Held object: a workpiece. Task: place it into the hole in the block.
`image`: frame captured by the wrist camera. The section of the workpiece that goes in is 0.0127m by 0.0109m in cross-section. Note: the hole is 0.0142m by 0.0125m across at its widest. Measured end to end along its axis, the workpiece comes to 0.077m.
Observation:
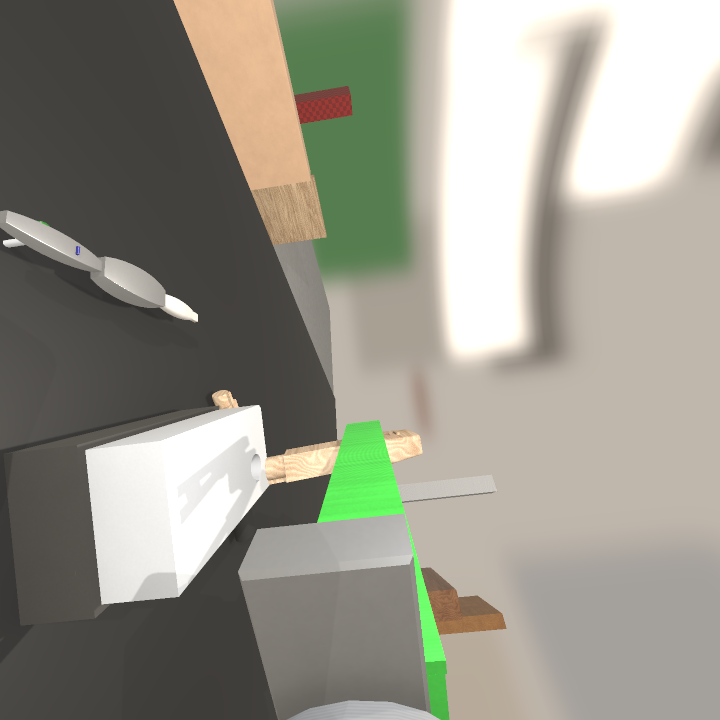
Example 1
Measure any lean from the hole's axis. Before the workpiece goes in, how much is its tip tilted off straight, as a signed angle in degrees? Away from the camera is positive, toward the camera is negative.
-10.2°

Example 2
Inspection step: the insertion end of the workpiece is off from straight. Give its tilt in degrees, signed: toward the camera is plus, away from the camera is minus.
10.2°

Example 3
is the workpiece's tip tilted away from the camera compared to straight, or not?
no

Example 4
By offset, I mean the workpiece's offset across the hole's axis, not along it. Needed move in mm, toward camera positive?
-7 mm

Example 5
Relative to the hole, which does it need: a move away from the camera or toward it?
away

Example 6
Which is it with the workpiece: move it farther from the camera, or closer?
Move it farther from the camera, 7 mm.

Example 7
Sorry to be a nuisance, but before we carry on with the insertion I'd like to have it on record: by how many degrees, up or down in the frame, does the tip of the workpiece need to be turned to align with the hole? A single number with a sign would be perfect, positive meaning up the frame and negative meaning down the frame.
+4.1°

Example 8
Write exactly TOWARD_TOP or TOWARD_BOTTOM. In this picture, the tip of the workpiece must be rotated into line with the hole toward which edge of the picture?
TOWARD_TOP

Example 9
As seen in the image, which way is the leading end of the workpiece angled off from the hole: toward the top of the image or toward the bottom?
bottom

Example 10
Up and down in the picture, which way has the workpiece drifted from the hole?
Down
